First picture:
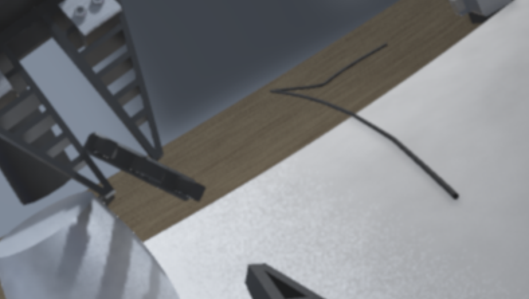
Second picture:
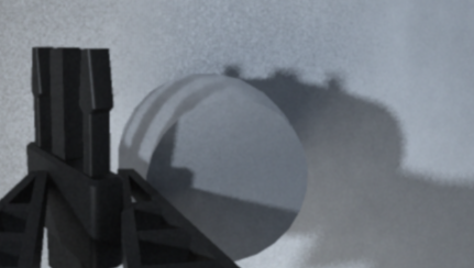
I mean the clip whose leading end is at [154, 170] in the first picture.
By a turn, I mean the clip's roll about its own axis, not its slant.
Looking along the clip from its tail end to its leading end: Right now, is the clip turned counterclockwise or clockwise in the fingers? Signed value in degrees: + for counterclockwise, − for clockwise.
-28

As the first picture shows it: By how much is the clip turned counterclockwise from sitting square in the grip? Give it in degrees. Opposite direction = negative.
28

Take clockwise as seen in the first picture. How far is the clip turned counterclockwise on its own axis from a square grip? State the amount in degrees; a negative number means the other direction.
28

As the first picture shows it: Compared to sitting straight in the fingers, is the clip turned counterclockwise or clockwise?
counterclockwise
